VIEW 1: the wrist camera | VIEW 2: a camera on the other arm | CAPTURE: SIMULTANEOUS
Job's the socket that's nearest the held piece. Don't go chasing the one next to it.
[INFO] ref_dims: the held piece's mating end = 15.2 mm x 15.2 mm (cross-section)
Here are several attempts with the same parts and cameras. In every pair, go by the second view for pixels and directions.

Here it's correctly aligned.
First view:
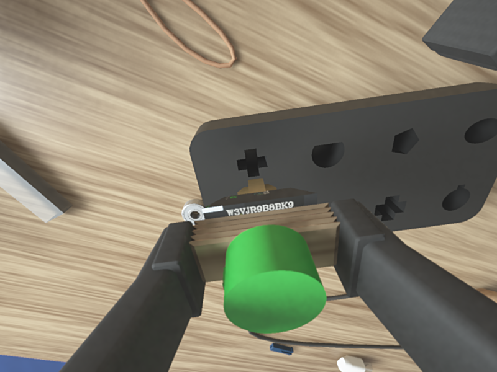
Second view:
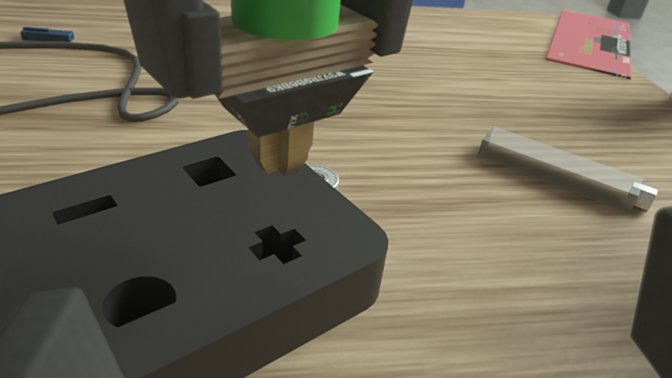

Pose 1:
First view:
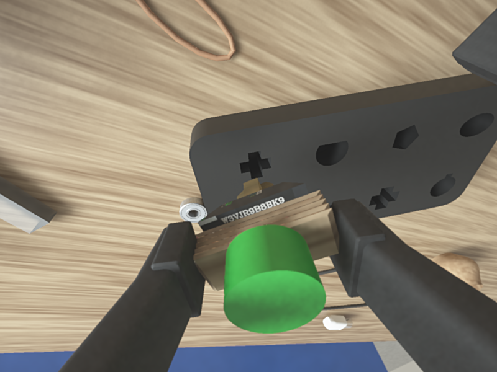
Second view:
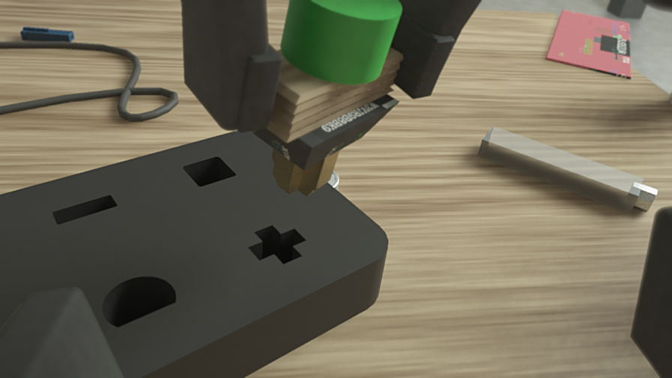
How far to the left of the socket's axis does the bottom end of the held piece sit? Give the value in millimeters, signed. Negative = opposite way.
-4.4

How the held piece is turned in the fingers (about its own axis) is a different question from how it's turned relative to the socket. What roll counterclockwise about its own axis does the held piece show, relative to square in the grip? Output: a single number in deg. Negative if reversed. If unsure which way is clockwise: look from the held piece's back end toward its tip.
15

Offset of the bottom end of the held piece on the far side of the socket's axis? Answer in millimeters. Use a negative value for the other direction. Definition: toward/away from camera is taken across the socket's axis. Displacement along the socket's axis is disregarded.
-0.3

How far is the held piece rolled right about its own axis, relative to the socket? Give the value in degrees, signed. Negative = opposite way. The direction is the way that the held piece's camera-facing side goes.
15

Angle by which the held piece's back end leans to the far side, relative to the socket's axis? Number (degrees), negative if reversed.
-5

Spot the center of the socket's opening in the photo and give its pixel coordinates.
[277, 243]

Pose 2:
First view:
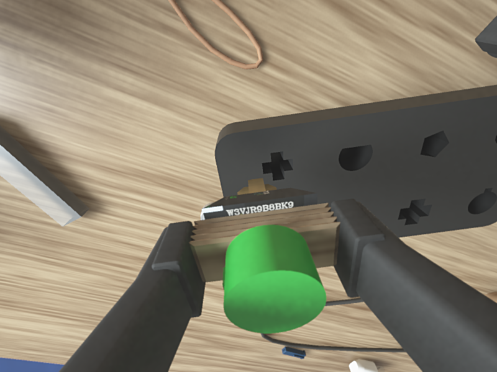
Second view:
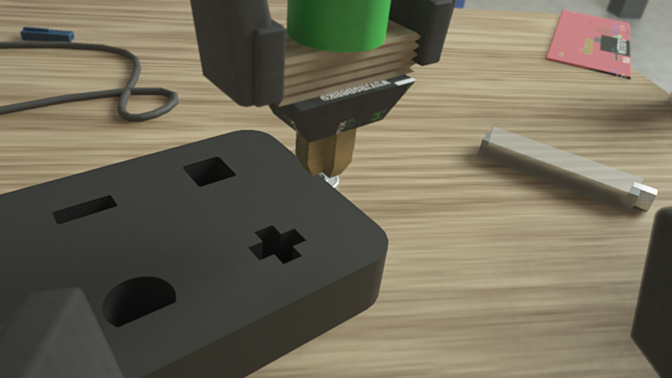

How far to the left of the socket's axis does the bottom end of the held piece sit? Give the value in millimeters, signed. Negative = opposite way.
-11.3

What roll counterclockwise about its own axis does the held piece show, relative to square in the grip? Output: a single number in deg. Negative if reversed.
0

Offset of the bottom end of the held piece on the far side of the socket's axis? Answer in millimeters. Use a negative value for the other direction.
5.9

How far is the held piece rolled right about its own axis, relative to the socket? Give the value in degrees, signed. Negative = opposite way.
0

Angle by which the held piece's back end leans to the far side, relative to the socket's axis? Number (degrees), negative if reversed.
0

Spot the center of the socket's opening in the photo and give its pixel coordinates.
[277, 243]
